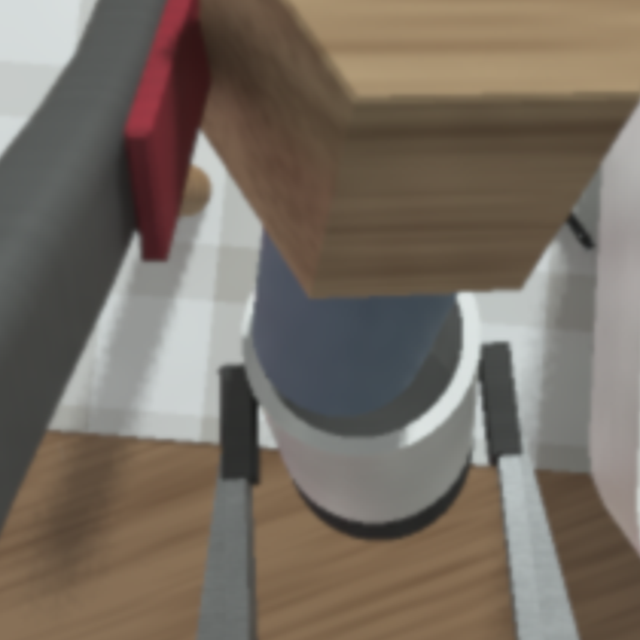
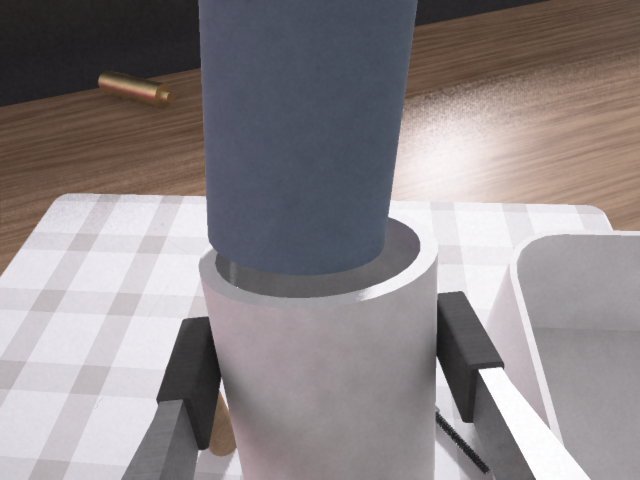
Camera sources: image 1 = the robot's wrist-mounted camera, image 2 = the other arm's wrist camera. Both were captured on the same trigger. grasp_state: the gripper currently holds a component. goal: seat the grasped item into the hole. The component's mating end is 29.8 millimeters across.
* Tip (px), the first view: [340, 325]
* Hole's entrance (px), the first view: [360, 332]
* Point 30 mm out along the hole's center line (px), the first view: [350, 272]
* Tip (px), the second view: [297, 232]
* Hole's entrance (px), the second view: [317, 245]
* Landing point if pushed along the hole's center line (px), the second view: [298, 245]
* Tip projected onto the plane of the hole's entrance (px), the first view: [341, 329]
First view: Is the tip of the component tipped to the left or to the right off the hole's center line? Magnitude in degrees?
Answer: 8° left
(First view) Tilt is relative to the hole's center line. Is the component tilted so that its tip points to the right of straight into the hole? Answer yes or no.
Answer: no
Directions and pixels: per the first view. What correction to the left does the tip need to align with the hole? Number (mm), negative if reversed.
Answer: -3.1
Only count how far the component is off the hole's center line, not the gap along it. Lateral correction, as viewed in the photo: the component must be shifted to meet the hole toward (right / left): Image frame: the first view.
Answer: Right
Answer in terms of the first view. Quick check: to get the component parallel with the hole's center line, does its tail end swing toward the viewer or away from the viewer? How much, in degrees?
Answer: 3° away
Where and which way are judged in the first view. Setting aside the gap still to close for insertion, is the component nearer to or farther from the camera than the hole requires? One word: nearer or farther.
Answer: farther
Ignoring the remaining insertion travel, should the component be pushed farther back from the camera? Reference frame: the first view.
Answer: No.
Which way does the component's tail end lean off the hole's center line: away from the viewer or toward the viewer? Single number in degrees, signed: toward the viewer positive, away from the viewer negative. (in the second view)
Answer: 2
